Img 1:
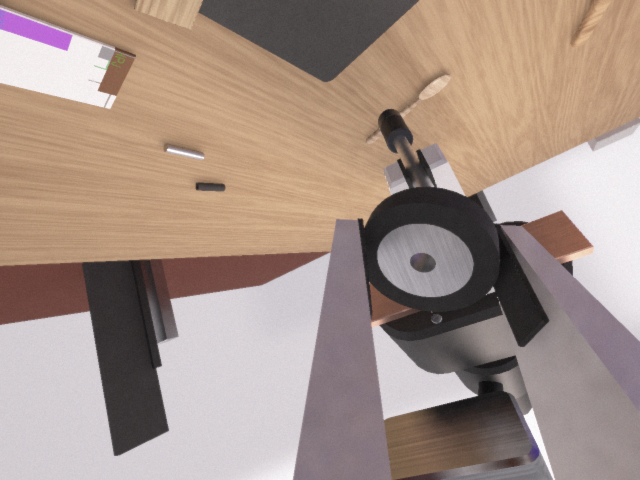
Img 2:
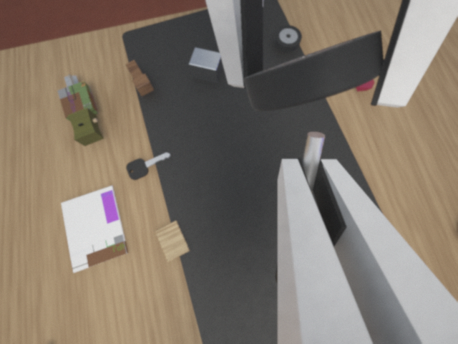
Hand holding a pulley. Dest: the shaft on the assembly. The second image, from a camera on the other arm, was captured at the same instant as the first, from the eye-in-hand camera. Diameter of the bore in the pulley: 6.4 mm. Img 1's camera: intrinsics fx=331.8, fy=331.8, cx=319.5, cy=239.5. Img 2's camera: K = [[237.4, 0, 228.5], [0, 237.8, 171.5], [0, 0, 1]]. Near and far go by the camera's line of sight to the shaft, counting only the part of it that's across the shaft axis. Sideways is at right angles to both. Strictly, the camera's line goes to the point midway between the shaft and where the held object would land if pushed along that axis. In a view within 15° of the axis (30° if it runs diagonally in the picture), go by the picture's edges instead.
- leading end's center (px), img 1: [427, 242]
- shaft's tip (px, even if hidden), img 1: [428, 195]
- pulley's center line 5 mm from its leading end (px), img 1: [424, 253]
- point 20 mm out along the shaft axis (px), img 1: [447, 233]
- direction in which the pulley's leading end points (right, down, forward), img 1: [0.37, -0.57, 0.74]
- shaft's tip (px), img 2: [316, 134]
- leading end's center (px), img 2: [311, 90]
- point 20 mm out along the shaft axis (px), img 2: [329, 69]
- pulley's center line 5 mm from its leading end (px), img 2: [308, 72]
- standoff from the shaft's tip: 15.2 mm
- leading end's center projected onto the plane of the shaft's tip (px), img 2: [302, 140]
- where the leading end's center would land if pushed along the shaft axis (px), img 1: [415, 213]
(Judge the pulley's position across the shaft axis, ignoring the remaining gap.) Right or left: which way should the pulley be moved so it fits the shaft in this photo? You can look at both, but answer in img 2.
right
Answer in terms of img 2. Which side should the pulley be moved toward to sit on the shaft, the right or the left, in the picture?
right
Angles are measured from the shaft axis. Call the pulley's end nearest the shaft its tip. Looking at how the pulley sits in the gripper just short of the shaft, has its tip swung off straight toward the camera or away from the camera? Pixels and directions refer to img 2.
Its tip has swung 2° toward the camera.
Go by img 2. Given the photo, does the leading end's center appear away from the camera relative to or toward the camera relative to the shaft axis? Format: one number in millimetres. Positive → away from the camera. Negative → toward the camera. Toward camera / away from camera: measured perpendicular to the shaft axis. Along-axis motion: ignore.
-5.9
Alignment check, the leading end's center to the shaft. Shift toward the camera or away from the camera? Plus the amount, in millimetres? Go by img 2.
5.9 mm away
